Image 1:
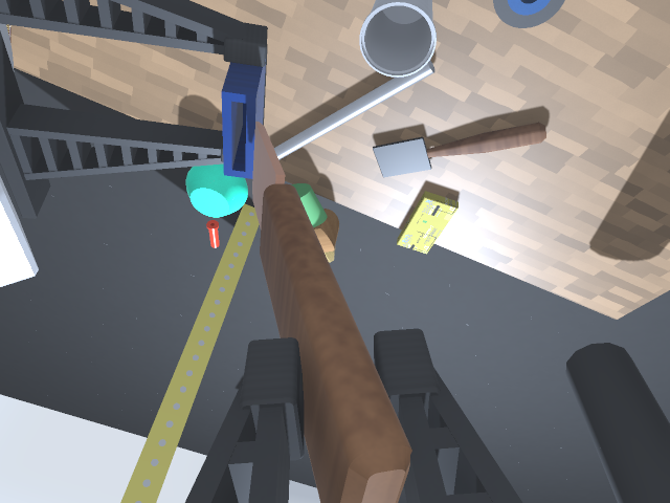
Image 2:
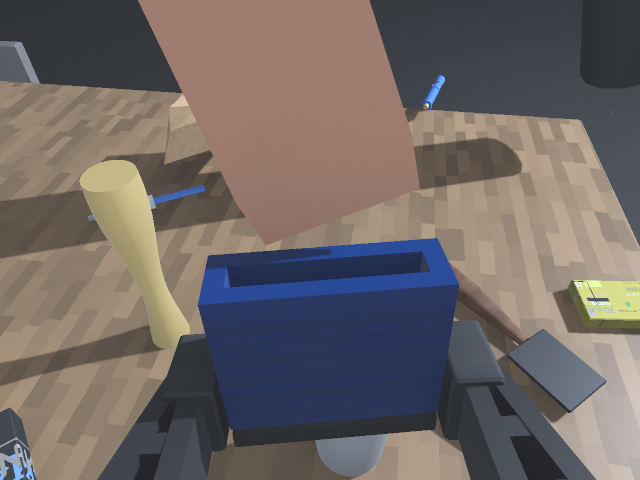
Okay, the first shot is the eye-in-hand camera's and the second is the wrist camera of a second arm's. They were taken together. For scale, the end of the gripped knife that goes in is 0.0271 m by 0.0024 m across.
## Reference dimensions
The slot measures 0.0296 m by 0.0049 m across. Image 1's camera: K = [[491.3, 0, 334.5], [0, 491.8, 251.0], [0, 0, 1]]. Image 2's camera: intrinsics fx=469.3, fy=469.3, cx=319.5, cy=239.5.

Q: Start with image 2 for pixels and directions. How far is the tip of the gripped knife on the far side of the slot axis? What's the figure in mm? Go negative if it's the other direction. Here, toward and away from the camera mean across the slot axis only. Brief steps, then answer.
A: Image 2: tip at (340, 216), slot at (326, 269)
Image 1: tip at (255, 156), slot at (238, 138)
Let g be the gap along the axis, d the offset away from image 2's camera, and s the offset to the right in image 2
s ≈ 2.4 mm
In image 2 it looks 7.8 mm out along the axis: 0.78 g + 0.63 d - 0.01 s = 7.8
In image 1 it looks 6.9 mm across the axis (right is positive): 0.99 d + 0.11 s = 6.9
Solving: g = 4.6 mm, d = 6.7 mm
Answer: +6.7

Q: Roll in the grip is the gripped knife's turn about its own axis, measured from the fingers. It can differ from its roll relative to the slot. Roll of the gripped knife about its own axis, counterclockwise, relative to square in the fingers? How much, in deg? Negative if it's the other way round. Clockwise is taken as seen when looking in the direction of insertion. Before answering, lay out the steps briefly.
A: Across its tip, its midline runs from (266, 243) to (419, 187)
Square in the fingers, that would run from (265, 249) to (414, 183)
So it's rolled about 11° clockwise
Answer: -11

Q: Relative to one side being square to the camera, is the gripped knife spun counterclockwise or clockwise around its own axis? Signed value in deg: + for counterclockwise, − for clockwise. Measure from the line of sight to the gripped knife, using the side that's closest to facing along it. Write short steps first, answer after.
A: Across its tip, its midline runs from (266, 243) to (419, 187)
Square to the camera, that would run from (265, 246) to (417, 185)
So it's rolled about 5° clockwise
Answer: -5

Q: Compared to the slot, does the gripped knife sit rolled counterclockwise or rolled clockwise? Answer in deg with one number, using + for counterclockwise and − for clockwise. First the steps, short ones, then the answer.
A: Across its tip, its midline runs from (266, 243) to (419, 187)
Matched to the slot, that would run from (266, 244) to (418, 187)
So it's rolled about 1° clockwise
Answer: -1

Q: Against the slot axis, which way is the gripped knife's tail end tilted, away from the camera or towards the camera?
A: away
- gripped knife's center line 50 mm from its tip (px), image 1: (278, 226)
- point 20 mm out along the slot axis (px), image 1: (229, 176)
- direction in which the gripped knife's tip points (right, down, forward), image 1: [-0.26, -0.53, 0.81]
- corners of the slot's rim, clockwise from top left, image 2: (226, 266), (422, 251), (430, 271), (223, 287)
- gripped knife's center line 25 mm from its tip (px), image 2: (274, 51)
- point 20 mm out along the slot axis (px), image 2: (320, 140)
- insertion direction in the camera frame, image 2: [0.04, 0.81, 0.58]
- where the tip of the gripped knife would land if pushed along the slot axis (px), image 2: (341, 241)
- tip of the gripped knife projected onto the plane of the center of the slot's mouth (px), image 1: (257, 147)

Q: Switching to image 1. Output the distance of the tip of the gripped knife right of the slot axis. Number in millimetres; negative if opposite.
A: +6.9

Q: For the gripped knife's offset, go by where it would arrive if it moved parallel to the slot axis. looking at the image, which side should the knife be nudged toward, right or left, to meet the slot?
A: left
